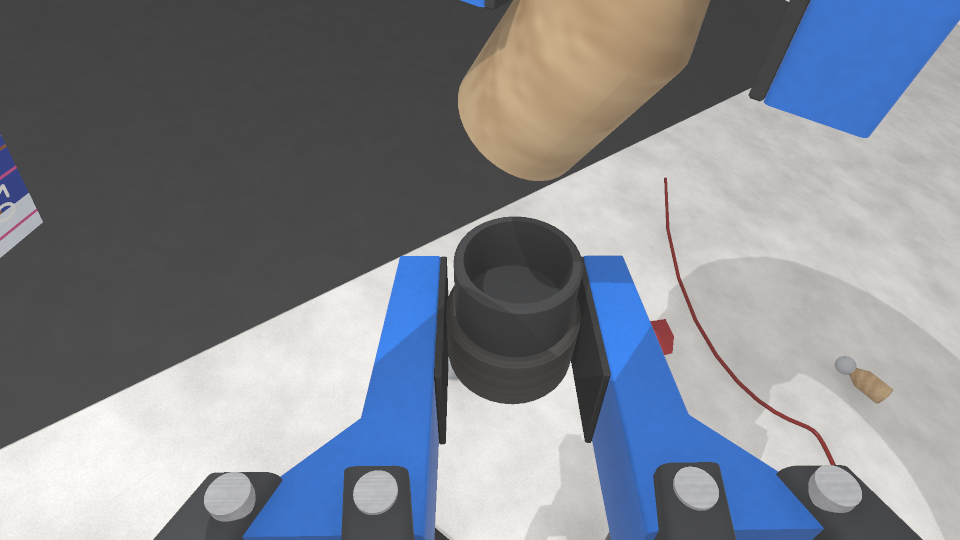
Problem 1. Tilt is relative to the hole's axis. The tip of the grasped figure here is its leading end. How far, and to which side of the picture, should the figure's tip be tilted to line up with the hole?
27° to the right
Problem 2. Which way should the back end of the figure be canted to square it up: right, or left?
It should be canted left.
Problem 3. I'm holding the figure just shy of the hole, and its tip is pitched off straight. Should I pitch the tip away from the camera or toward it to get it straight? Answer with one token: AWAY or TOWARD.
TOWARD
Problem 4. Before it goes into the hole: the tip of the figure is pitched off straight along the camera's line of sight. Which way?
Away from the lens
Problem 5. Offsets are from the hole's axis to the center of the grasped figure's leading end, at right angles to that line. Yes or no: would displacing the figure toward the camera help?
Yes
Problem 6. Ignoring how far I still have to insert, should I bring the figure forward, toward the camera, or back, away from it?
I should bring it forward.
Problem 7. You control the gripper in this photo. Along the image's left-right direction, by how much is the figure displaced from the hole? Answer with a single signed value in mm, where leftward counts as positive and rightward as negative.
+1 mm
